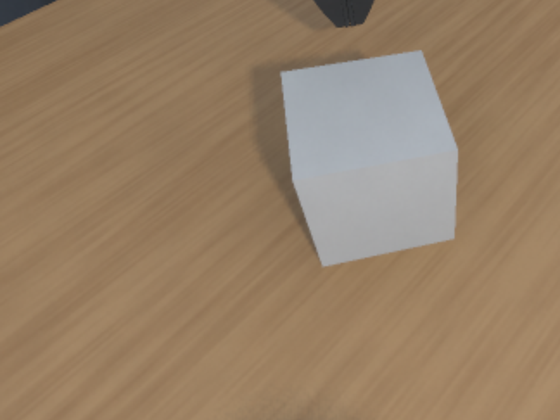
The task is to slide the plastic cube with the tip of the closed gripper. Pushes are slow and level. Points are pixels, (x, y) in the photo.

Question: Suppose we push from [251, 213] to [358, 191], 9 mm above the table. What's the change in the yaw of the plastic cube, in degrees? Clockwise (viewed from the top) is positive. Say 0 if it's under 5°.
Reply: 0
